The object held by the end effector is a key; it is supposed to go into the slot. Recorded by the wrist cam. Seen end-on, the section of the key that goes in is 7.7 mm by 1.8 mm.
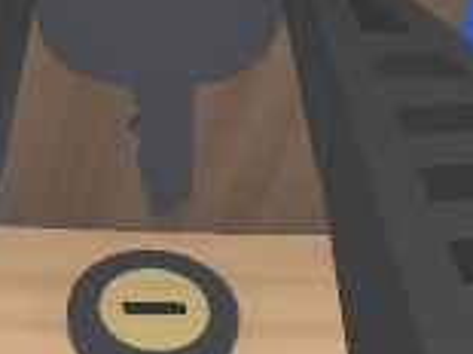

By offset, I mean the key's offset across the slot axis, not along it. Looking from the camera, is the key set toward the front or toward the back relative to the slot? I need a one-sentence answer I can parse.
It is set toward the back.
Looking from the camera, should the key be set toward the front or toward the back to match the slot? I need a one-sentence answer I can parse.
It should be set toward the front.
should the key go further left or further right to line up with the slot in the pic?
further right
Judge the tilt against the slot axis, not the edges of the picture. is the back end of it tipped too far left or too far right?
left
